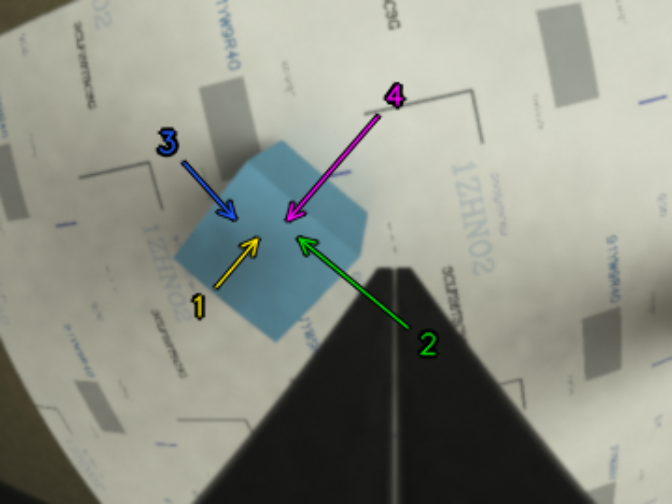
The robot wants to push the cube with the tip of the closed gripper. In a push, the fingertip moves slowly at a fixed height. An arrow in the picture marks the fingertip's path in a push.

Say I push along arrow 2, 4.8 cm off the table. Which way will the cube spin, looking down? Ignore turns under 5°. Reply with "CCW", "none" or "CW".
CCW
